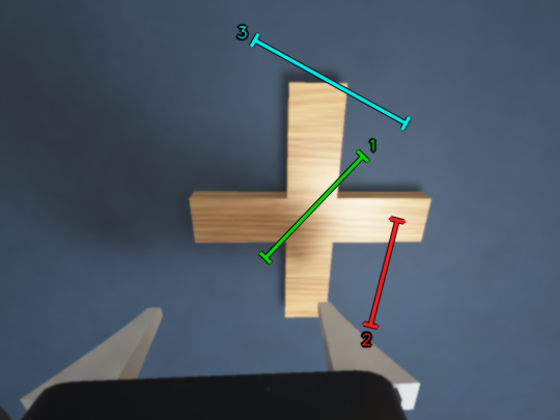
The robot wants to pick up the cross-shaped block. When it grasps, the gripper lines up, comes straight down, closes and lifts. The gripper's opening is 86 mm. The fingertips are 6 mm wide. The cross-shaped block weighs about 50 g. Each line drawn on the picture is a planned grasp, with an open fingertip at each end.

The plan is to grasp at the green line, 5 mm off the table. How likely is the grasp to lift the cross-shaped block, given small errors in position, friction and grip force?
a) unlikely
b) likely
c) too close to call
b
